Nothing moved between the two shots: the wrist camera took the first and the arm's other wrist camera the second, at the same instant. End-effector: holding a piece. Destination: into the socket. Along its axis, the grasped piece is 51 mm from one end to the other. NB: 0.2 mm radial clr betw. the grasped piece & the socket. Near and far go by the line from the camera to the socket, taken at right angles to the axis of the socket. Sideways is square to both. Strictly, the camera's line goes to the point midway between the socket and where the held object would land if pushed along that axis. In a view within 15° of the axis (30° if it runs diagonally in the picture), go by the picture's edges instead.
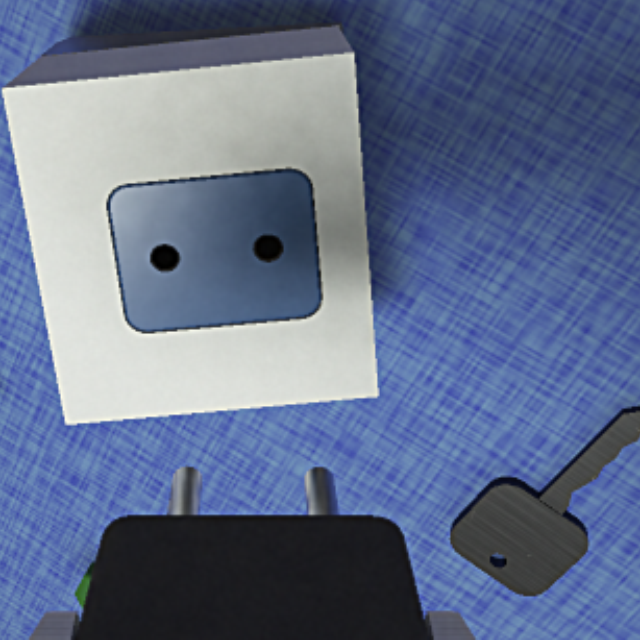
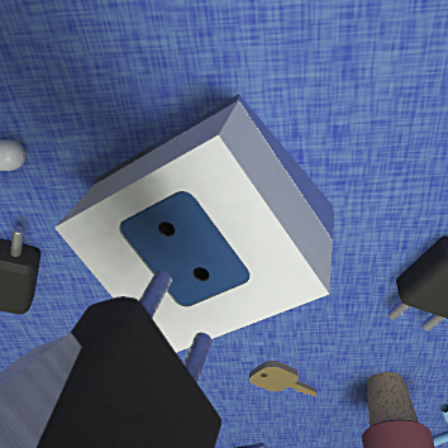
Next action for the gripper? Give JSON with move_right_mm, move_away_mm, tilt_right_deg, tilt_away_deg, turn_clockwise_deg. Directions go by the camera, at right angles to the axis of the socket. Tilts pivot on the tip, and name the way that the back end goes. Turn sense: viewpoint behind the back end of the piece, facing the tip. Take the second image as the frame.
{"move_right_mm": -6.3, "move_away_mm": 17.9, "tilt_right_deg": 2, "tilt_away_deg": -3, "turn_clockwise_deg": -6}
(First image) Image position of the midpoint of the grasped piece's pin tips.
[253, 477]
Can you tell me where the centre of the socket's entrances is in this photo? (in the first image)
[216, 253]
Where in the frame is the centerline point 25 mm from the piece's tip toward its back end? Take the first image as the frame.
[252, 608]
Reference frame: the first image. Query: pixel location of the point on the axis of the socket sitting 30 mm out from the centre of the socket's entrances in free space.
[208, 335]
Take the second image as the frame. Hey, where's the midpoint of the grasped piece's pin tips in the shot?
[184, 307]
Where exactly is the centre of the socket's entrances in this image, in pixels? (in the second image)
[184, 252]
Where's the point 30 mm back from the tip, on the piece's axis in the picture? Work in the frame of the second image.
[130, 422]
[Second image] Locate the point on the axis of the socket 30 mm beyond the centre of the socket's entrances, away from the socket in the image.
[151, 319]
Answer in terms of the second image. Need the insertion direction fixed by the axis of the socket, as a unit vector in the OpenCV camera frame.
[0.19, -0.41, 0.89]
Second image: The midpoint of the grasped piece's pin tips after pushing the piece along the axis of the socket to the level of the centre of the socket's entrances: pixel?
[222, 217]
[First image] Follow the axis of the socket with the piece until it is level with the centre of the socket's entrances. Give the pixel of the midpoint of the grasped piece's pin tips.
[252, 339]
